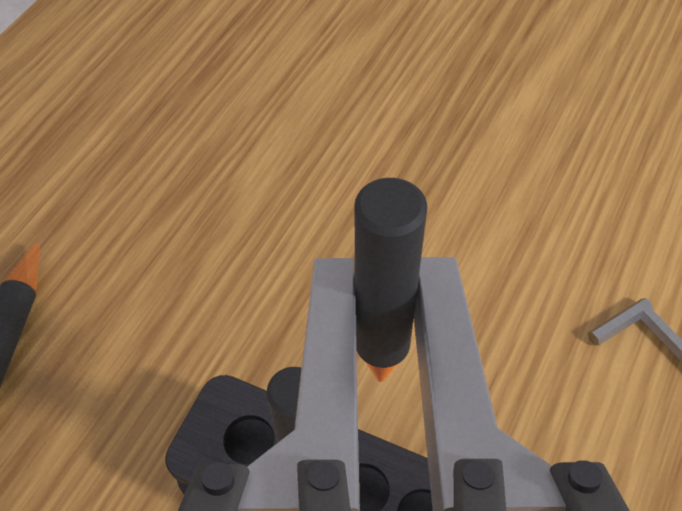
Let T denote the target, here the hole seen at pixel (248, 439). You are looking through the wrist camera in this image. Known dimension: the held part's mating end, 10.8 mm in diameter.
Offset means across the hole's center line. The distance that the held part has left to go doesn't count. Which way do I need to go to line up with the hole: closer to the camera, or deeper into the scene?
Deeper into the scene.
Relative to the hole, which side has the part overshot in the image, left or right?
Right
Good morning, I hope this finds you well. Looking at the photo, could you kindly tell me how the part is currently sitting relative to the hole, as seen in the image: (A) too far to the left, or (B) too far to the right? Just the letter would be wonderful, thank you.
B
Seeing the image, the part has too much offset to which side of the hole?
The right
